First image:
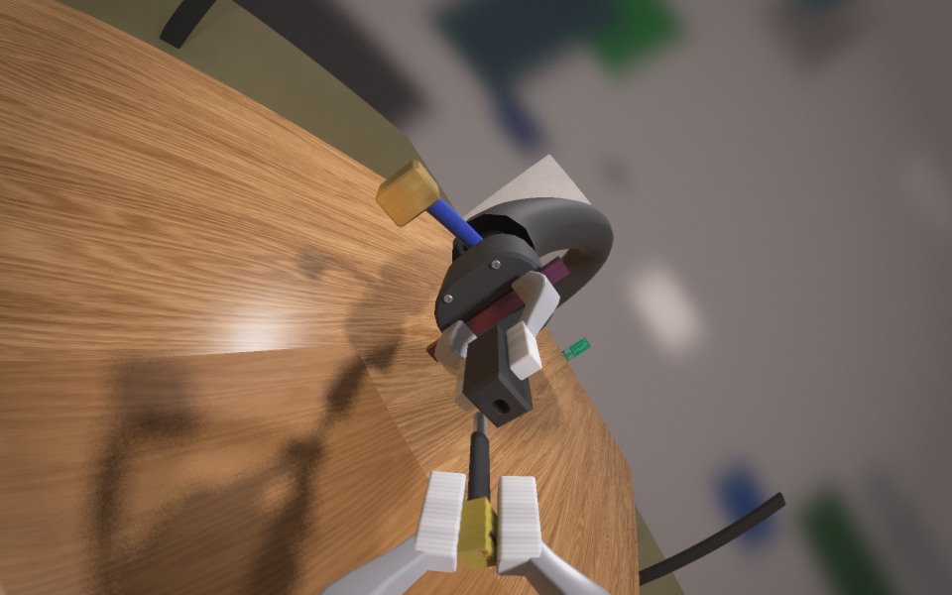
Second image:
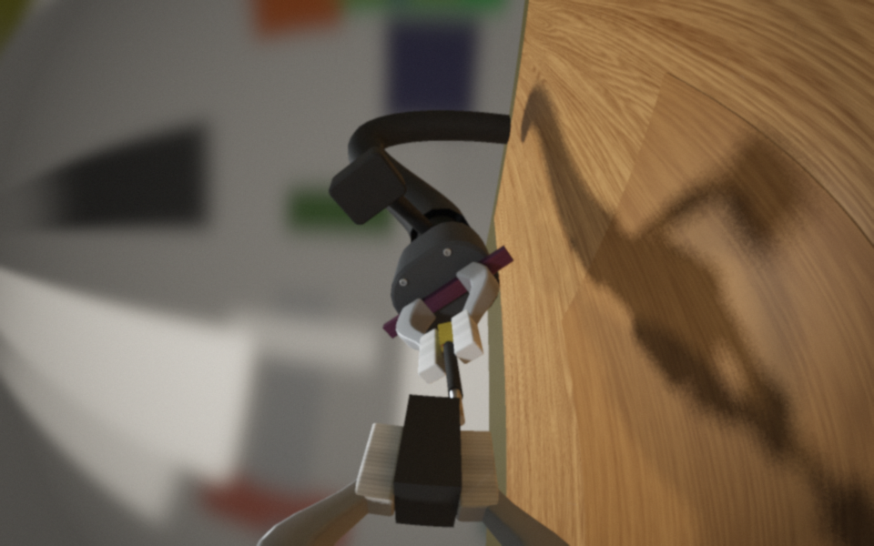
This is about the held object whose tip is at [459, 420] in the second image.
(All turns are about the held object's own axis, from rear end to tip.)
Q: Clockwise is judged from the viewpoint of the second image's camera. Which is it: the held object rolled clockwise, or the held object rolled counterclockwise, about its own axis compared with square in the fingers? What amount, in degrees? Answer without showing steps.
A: 23° clockwise
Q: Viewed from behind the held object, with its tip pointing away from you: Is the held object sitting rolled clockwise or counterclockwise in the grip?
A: counterclockwise
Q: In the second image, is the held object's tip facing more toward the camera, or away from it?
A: toward
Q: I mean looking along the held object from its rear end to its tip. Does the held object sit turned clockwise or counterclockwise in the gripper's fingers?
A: counterclockwise
